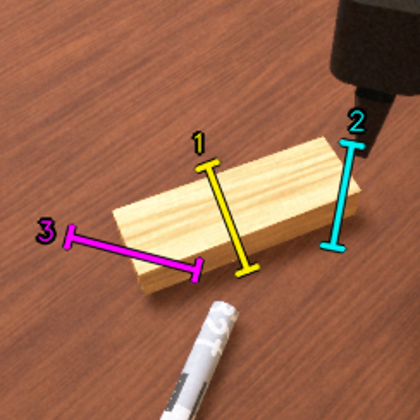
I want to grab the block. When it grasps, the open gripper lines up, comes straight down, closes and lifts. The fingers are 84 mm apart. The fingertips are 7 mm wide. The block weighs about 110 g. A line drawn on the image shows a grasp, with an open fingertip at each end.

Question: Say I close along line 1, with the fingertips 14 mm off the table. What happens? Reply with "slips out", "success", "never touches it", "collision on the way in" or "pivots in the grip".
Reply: success
